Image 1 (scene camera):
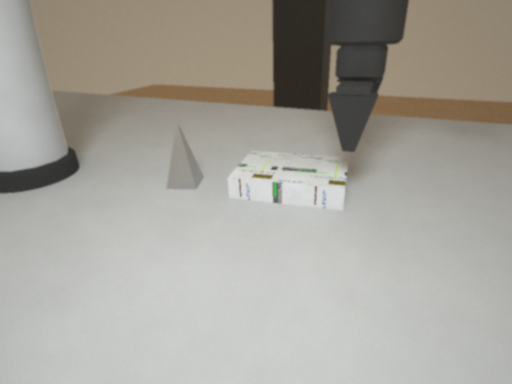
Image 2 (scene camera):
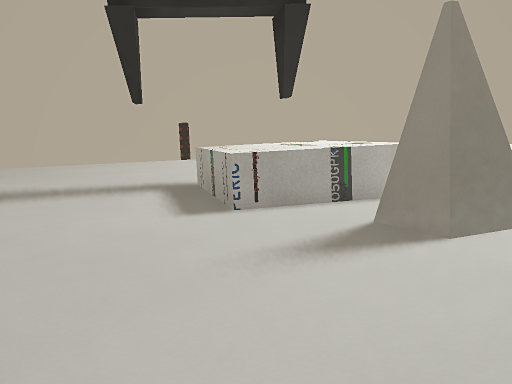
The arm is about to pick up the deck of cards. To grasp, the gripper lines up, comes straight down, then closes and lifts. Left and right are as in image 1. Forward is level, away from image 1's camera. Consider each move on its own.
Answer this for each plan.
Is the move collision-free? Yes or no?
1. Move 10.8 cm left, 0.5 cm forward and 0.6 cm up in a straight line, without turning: Yes
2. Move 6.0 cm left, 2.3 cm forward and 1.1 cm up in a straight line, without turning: Yes
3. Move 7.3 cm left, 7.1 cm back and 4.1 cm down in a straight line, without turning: No
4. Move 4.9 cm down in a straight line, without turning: No
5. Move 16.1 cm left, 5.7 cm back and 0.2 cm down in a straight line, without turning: Yes
